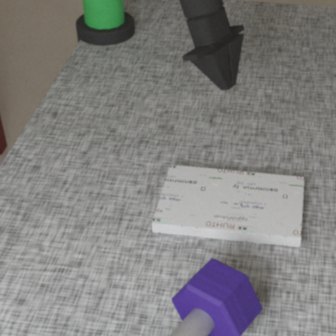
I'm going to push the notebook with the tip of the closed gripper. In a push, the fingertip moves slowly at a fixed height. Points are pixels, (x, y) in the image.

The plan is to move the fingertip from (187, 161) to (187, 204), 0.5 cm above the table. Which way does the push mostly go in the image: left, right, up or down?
down

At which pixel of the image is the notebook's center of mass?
(231, 203)

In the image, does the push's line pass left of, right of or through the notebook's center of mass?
Left of it

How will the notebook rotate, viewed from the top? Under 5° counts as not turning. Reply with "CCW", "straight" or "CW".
CCW
